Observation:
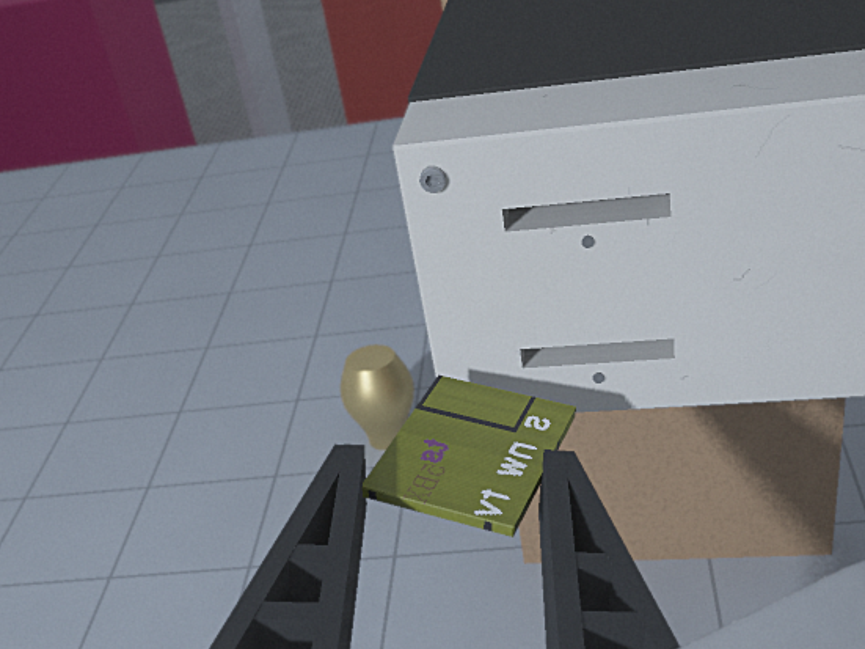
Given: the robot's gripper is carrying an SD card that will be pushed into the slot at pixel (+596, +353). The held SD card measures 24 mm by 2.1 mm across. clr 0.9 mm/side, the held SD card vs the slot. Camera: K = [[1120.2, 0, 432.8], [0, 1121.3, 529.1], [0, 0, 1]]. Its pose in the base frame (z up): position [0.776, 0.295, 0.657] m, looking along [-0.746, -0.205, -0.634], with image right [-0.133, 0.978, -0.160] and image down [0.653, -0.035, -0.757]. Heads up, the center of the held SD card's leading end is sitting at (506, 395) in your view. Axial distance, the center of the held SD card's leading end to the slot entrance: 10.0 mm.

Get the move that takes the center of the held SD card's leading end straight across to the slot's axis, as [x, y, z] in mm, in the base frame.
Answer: [0.0, 14.7, 0.6]
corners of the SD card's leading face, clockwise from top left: (438, 374), (576, 405), (575, 416), (438, 384)
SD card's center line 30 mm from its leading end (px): (440, 503)
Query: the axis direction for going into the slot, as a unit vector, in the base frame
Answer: [-1.00, 0.00, 0.00]
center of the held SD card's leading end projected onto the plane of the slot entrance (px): (511, 362)
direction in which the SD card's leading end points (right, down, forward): [0.37, -0.62, 0.70]
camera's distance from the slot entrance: 19.4 cm
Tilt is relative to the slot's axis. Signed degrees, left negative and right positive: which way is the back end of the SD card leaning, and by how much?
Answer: -14°
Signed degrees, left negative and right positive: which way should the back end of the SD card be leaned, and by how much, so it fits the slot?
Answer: +14°
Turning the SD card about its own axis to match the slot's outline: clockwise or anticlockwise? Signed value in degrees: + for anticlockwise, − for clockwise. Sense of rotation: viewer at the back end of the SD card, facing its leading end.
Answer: 10
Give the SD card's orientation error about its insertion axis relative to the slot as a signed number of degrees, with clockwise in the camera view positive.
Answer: 10°
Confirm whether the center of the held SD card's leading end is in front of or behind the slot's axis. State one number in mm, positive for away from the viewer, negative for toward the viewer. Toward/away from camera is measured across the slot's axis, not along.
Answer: 3.1
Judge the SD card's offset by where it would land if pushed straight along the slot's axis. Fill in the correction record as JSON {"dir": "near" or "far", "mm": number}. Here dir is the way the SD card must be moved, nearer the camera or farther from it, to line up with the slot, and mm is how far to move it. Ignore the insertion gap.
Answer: {"dir": "near", "mm": 3.1}
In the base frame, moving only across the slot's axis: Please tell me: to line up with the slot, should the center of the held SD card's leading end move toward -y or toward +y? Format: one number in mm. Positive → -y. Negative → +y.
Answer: -14.7
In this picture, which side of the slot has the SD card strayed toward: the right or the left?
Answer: It has strayed toward the left.
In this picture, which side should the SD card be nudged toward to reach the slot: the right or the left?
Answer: It should be nudged toward the right.
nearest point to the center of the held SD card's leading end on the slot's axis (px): (595, 386)
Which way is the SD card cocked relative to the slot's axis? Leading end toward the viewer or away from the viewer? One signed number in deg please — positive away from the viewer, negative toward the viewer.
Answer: -1
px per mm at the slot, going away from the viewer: 5.1
